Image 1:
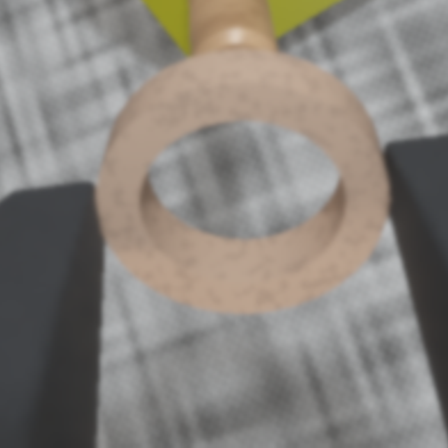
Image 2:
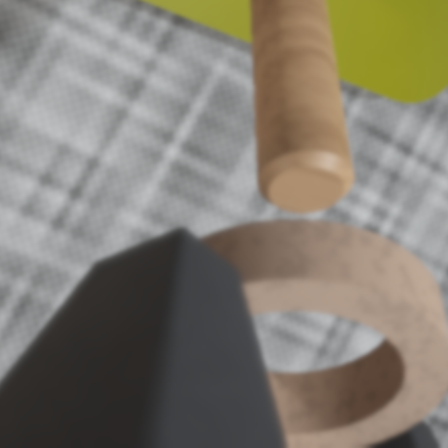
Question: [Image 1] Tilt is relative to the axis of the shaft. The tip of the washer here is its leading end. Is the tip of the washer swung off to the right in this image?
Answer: Yes.
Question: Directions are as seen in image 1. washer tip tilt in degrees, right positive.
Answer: 5
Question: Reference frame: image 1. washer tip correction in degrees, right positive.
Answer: -5
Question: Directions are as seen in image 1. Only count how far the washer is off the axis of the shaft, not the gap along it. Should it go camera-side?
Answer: Yes.
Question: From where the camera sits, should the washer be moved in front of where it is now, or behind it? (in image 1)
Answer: in front
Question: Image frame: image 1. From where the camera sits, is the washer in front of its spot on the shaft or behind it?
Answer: behind
